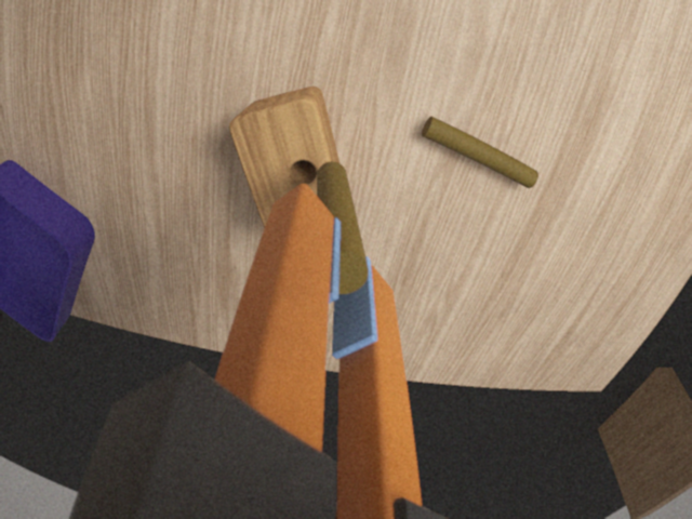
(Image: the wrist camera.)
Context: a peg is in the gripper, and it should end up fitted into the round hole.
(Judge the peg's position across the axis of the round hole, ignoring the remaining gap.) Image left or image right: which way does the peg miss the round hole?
Image right

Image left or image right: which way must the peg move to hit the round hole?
Image left

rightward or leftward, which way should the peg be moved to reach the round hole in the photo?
leftward

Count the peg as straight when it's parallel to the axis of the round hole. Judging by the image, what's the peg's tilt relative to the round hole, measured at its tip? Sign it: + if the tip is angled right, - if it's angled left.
-4°

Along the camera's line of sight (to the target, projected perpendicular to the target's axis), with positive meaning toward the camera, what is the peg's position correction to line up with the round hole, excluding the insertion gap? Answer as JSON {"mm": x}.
{"mm": -10.9}

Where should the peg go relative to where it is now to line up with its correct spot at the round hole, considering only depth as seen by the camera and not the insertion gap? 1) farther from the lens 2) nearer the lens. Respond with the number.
1

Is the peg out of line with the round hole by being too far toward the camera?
Yes

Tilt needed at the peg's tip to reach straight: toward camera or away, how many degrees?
Toward, 5°

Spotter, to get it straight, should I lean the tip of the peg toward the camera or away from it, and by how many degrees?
Toward the camera, 5°

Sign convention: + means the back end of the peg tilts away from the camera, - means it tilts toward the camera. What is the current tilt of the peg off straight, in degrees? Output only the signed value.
-5
